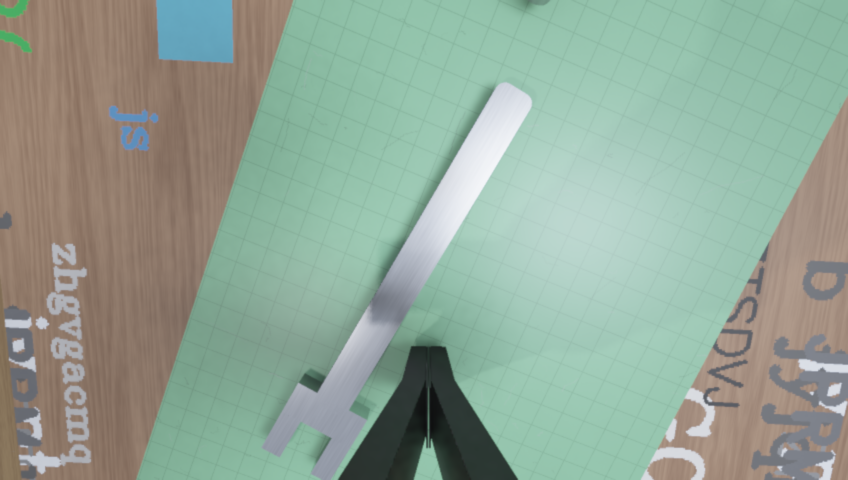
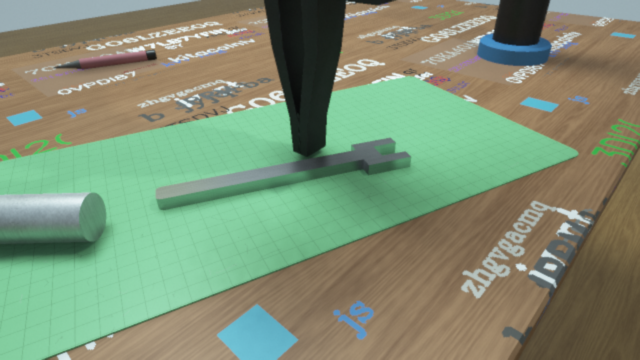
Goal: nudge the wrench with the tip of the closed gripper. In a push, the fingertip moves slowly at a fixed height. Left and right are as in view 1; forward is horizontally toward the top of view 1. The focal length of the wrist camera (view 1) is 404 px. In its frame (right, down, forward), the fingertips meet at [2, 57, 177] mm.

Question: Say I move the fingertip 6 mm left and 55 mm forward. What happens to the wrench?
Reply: It slides, and turns counterclockwise by about 10° (seen from above).
